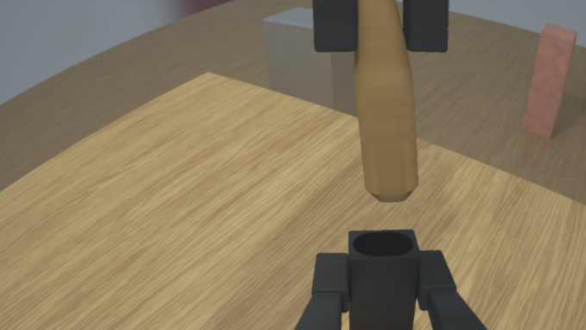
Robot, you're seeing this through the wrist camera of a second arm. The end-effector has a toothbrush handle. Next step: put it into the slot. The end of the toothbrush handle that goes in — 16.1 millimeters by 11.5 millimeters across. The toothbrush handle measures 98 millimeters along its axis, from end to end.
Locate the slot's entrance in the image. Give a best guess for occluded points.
(383, 243)
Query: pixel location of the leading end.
(392, 196)
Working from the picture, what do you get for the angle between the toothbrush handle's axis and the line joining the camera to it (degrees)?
63
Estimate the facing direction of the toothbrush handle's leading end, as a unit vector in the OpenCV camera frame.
[0.14, 0.89, 0.43]
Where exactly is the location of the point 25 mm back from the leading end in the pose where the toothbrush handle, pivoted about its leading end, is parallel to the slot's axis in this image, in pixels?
(393, 116)
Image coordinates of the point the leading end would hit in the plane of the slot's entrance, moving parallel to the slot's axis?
(391, 227)
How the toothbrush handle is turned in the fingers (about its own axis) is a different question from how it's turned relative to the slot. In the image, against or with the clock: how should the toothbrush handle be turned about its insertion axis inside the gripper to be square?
against the clock
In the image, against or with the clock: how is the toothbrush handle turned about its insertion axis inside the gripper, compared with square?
with the clock
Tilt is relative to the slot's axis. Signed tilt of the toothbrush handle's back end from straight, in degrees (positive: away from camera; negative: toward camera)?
-2°
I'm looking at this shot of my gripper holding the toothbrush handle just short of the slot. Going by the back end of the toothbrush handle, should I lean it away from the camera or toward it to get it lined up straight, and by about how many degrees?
Away from the camera, 2°
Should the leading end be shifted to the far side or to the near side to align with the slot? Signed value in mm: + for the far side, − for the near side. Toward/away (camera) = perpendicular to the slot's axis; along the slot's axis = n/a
-9.5
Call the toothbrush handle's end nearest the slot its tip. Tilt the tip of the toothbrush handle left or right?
Left
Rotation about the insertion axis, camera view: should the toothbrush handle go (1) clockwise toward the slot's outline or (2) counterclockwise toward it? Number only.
2
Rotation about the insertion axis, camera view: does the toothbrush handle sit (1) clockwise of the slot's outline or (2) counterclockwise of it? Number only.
1
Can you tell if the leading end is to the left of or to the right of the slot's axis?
right
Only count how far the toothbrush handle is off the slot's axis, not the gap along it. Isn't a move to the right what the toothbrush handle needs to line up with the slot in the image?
No
